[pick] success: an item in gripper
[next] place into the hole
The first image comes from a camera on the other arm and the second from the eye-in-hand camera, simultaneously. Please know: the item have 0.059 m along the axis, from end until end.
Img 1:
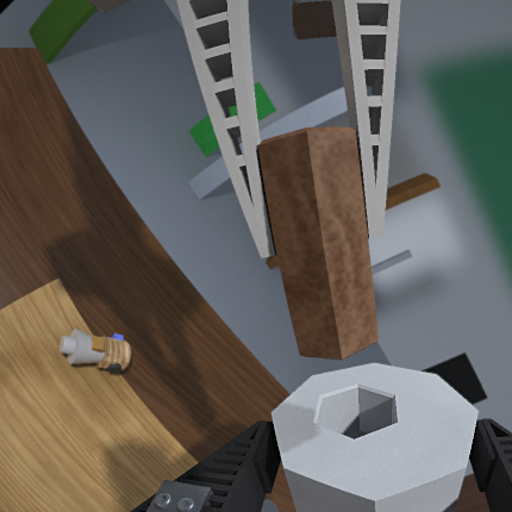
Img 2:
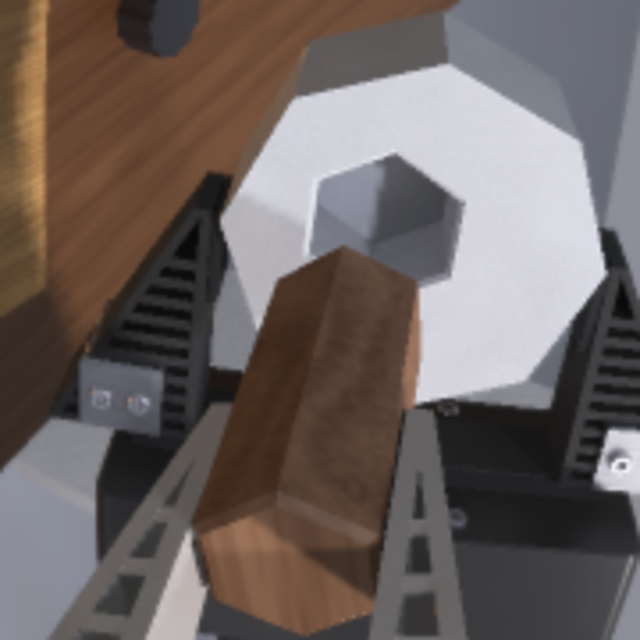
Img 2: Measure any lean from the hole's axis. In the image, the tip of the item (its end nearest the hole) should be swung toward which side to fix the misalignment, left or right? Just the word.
left

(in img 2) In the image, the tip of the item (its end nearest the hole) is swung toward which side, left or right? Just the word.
right

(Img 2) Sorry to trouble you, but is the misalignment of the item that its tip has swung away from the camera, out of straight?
No

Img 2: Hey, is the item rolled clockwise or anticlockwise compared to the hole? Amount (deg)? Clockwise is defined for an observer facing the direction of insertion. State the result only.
12° anticlockwise

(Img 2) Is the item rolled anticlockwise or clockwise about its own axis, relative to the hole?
anticlockwise

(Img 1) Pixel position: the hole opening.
[356, 408]

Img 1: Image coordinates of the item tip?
[337, 340]

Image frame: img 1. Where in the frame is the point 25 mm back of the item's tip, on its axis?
[324, 260]

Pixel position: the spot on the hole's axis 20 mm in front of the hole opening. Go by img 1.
[353, 357]

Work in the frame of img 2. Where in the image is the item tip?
[351, 310]

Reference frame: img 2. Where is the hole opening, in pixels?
[383, 229]

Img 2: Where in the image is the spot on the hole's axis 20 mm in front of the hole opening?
[381, 281]

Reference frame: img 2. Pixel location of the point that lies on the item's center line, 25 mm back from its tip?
[328, 404]

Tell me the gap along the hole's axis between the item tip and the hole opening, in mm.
27.1

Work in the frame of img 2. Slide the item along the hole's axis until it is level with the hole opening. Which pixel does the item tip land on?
[357, 236]

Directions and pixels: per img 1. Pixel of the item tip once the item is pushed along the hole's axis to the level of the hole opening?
[342, 412]

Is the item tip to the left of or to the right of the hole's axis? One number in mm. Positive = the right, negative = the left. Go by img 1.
-4.8
